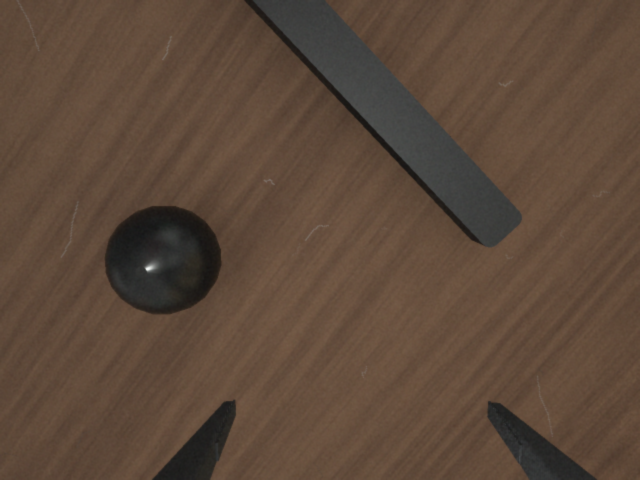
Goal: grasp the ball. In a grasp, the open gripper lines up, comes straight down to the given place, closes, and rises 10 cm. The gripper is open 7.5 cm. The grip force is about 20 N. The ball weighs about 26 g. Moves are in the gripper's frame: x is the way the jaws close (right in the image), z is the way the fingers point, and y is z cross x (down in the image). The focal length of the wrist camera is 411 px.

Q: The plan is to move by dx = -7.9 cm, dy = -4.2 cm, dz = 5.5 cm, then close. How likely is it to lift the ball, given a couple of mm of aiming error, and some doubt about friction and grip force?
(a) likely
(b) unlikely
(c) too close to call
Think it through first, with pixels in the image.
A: Open fingertips: (73, 241) and (251, 241)
Their height above the table: 1.3 cm
Way in: clear.
The fingers overlap it by 3.0 cm from their tips.
Width at the pads: 4.2 cm
Once gripped, the pads press on it about 20° from head-on.
Weight: about 26 g
Center of mass: (165, 259), 0.6 cm horizontally from the middle of where it's gripped
The pads can hold that.
Answer: a
